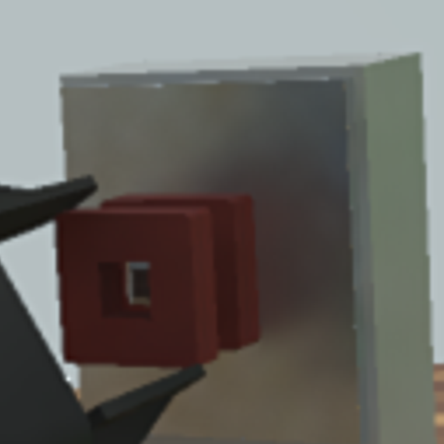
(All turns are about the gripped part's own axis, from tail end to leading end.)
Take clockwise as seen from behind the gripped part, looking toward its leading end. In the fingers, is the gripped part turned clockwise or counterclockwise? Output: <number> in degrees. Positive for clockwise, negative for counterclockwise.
+31
